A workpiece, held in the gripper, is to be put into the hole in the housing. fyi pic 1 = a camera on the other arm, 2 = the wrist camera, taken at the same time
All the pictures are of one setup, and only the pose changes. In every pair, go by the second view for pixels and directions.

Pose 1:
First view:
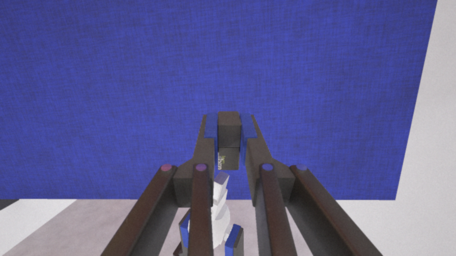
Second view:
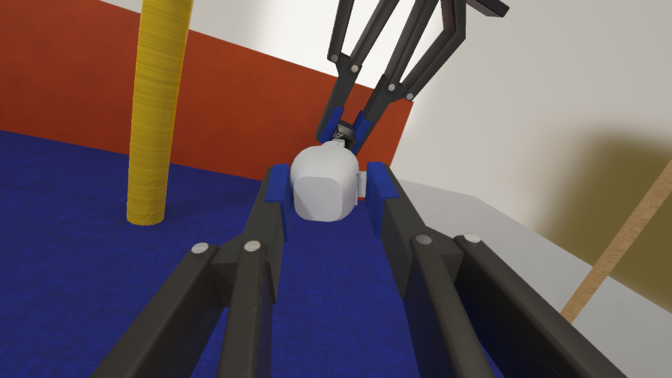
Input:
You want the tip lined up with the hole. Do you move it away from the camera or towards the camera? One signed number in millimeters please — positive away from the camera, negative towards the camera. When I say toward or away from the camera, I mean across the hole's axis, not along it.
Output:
5.4
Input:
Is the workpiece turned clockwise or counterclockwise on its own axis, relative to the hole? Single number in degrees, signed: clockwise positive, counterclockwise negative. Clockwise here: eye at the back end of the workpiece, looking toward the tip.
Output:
-24.6
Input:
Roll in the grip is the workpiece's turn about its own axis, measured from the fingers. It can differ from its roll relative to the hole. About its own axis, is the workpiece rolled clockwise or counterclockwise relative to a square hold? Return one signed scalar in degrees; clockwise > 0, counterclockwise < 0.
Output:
0.6
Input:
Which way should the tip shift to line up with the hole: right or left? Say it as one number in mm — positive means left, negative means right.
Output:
-2.1
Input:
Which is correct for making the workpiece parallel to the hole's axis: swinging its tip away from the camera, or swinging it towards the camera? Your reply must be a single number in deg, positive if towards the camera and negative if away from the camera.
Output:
6.8
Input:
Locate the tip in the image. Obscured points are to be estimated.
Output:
(338, 150)

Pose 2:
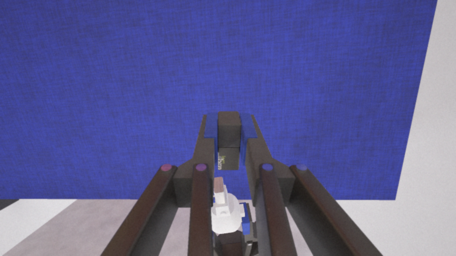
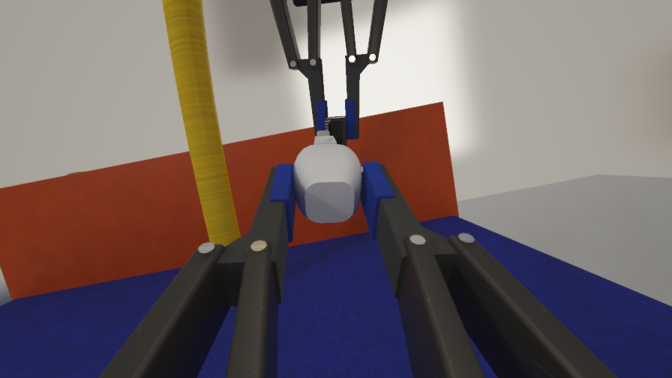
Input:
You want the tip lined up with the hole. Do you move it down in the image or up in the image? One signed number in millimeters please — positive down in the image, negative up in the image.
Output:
-2.7
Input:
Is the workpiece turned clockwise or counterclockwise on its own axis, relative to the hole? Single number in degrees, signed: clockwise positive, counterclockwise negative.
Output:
3.9
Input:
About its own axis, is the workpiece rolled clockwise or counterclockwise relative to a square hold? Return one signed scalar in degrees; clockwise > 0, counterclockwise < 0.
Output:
0.0
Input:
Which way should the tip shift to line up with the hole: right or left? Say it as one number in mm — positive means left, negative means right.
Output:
-7.2
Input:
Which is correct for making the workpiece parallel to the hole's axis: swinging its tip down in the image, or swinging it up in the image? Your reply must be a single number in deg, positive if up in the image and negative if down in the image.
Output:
-14.0
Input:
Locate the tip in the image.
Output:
(323, 141)

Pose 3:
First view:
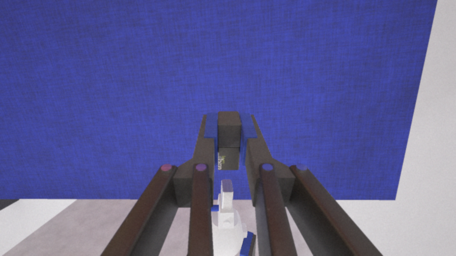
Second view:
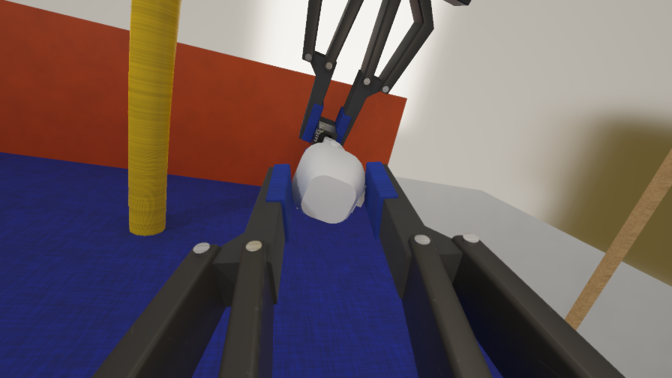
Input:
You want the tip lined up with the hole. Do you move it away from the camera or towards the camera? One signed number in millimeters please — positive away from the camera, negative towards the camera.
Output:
4.9
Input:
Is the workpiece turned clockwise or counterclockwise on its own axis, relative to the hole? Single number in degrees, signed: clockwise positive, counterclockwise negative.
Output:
2.8
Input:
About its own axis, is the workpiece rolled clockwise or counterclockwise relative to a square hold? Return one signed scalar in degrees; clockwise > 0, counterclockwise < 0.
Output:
23.8
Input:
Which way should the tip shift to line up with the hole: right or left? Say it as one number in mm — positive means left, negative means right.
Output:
2.1
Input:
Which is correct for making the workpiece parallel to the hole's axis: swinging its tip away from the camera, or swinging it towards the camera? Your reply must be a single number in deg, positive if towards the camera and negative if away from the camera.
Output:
3.3
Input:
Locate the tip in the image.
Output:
(326, 148)
